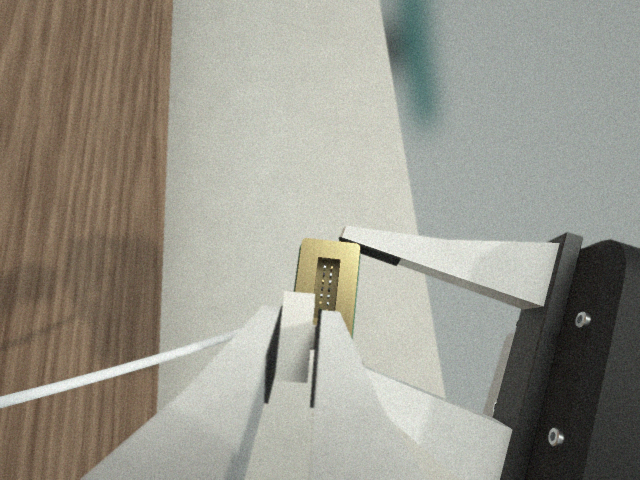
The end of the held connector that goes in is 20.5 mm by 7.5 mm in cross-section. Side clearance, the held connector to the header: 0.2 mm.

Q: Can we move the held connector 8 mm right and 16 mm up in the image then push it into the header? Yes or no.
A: Yes. It's already straight, so go ahead.
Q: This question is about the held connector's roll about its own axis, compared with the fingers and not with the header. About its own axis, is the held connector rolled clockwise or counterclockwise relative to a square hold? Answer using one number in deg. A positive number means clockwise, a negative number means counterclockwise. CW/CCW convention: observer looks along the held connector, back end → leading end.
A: 0
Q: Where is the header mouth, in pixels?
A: [325, 287]
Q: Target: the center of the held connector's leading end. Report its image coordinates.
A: [299, 335]
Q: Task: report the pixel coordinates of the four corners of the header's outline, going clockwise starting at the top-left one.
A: [318, 256], [340, 259], [334, 320], [310, 317]
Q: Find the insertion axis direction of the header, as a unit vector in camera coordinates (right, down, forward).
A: [0.00, 0.24, 0.97]
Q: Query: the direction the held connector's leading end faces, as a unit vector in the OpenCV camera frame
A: [0.00, 0.24, 0.97]
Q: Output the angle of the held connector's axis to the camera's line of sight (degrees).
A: 3
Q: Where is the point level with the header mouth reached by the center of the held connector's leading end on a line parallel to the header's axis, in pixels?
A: [301, 334]
